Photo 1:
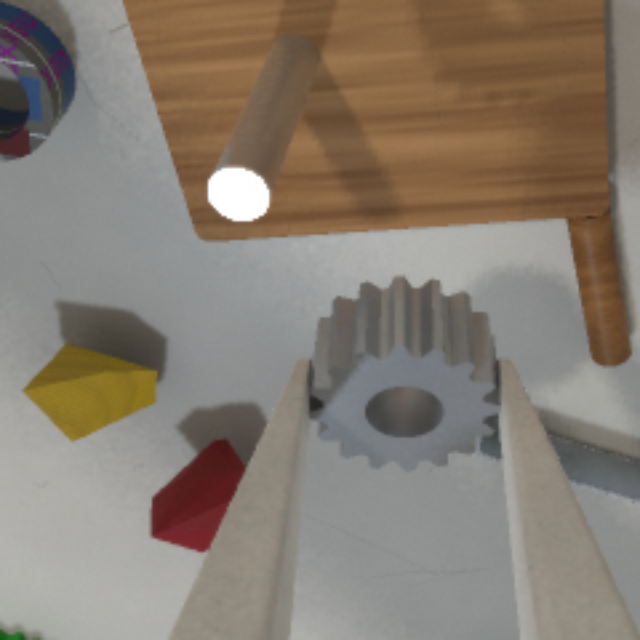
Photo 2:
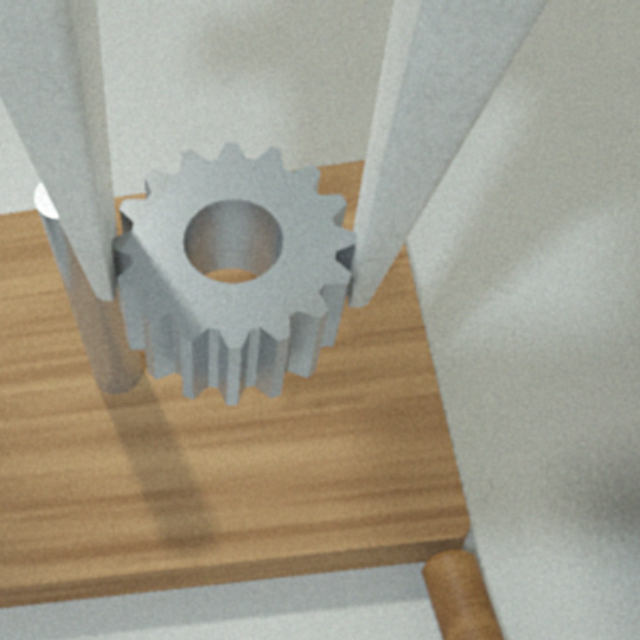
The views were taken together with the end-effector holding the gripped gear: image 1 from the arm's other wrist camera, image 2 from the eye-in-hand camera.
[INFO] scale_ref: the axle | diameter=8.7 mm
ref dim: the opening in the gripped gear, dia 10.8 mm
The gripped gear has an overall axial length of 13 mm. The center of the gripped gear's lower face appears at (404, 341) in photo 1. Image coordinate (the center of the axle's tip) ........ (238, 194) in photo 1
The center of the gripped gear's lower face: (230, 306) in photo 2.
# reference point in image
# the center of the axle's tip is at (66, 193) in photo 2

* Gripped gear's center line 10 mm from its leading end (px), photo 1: (404, 393)
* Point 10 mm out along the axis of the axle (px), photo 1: (221, 236)
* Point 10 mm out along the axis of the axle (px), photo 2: (50, 138)
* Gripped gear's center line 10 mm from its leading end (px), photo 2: (232, 258)
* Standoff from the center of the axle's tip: 3 mm
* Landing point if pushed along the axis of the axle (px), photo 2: (232, 323)
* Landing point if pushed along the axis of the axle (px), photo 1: (406, 326)
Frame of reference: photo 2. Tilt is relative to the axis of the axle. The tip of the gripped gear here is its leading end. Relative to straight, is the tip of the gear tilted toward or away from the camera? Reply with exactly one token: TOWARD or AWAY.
AWAY
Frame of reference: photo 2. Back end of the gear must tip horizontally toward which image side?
Left
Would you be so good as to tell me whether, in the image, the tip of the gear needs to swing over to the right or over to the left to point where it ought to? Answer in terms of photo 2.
It needs to swing 4° over to the right.
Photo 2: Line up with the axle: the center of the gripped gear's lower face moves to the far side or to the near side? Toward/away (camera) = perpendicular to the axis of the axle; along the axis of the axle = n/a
Far side
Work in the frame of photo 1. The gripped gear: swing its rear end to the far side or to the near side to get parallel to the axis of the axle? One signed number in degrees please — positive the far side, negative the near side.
-4
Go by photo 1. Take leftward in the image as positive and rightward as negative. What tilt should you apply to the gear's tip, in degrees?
-6°
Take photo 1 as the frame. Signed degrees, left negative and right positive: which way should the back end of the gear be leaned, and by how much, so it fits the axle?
-6°
